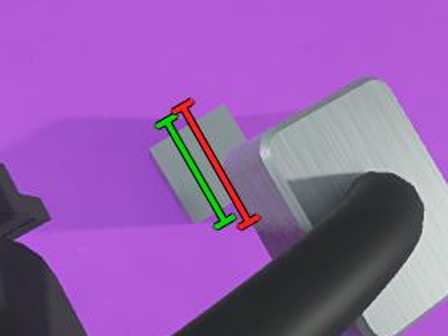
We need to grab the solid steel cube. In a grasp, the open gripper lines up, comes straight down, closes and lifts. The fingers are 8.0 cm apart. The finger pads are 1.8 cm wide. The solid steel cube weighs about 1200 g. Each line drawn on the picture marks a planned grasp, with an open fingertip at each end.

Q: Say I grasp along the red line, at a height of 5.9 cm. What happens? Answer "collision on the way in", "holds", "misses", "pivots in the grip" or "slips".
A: misses
